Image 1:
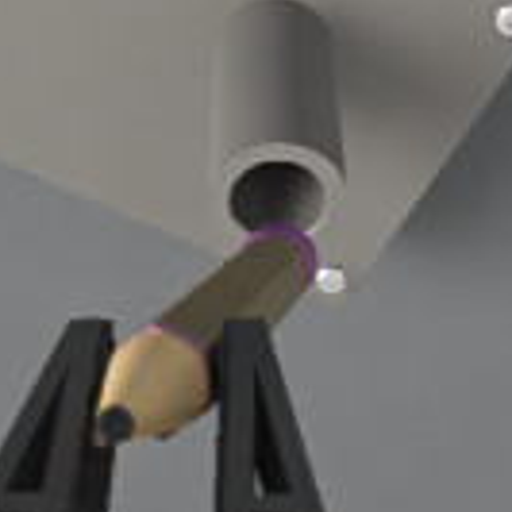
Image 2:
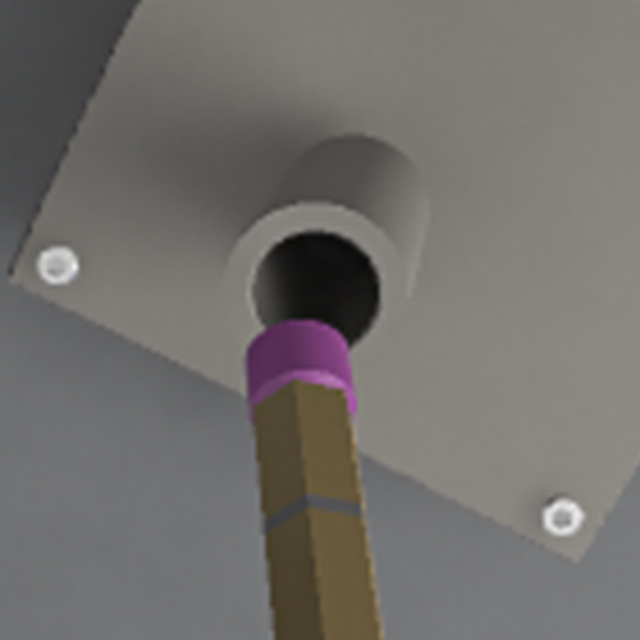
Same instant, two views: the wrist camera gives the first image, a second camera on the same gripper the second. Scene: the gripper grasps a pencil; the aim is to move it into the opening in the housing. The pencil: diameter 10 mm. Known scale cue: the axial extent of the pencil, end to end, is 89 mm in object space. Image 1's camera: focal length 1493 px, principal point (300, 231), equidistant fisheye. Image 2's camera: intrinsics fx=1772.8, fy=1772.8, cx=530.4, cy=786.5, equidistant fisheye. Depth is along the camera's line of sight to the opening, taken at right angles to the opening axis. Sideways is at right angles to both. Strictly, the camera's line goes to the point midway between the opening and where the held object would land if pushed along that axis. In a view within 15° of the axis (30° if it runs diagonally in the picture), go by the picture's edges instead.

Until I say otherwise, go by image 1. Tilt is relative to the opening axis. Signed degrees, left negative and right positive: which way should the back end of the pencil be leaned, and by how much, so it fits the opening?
+9°
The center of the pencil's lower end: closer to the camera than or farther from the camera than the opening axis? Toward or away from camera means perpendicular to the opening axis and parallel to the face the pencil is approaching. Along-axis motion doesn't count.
closer
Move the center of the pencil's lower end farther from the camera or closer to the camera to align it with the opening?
farther
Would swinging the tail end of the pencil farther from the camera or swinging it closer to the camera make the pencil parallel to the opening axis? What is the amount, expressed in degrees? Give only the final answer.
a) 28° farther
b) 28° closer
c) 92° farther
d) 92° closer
a
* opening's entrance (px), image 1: (278, 202)
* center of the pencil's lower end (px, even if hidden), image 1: (281, 260)
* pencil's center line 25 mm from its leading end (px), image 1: (249, 292)
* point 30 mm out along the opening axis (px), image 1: (282, 338)
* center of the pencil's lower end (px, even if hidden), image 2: (296, 351)
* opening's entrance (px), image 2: (315, 293)
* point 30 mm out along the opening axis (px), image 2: (278, 375)
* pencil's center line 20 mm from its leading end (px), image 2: (313, 504)
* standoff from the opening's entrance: 16.1 mm
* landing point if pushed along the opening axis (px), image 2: (314, 310)
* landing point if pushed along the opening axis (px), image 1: (279, 192)
